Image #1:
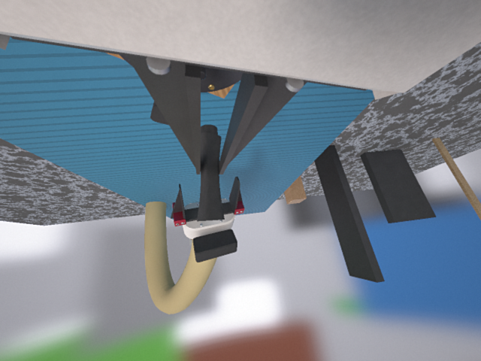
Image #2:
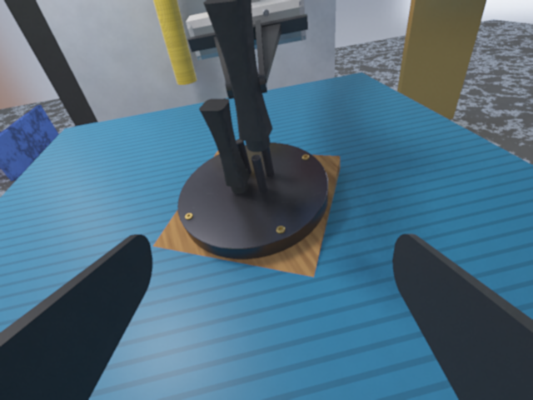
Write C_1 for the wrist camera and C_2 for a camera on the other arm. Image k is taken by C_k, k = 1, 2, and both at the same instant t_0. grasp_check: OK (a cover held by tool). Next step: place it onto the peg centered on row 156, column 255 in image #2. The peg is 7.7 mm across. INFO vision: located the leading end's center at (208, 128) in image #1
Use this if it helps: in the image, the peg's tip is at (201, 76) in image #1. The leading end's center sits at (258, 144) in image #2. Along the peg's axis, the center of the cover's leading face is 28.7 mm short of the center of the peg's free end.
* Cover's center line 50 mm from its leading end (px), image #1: (210, 183)
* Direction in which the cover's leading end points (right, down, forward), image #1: [-0.06, -0.97, 0.23]
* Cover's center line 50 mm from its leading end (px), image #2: (241, 65)
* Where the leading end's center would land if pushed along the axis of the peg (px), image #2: (265, 178)
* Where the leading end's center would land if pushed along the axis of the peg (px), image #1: (208, 101)
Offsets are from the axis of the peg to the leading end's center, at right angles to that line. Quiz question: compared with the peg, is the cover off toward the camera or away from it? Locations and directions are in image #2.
Toward it
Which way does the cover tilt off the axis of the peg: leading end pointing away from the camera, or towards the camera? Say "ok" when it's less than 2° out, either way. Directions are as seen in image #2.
ok
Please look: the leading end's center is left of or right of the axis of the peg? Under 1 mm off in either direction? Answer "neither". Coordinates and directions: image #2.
Right
